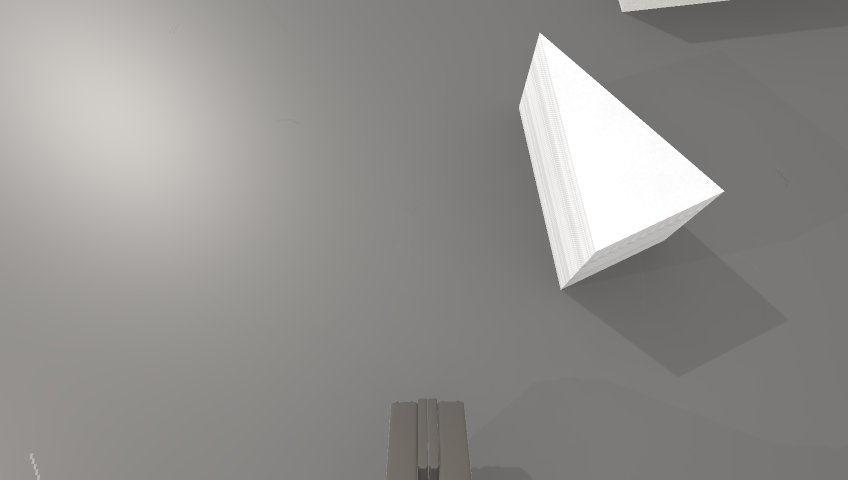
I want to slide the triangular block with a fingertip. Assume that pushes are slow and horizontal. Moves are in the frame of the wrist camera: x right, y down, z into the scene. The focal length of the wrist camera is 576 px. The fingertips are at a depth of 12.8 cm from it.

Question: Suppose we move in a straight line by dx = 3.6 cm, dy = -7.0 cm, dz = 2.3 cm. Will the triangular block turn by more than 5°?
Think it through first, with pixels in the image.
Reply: The push goes from (428, 436) to (563, 140).
In the image, it goes mostly up.
The center of mass is at (596, 184). Projected to the push's height, it's at (592, 189).
The push's line passes left of the center of mass.
Pushing up, left of the center of mass, turns it clockwise.
Answer: Yes.

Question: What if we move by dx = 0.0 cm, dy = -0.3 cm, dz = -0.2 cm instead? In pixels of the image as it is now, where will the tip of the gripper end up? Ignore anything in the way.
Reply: (428, 424)

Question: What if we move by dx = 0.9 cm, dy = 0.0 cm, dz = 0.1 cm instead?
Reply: (468, 434)

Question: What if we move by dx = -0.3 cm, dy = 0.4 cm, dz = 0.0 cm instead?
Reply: (415, 455)
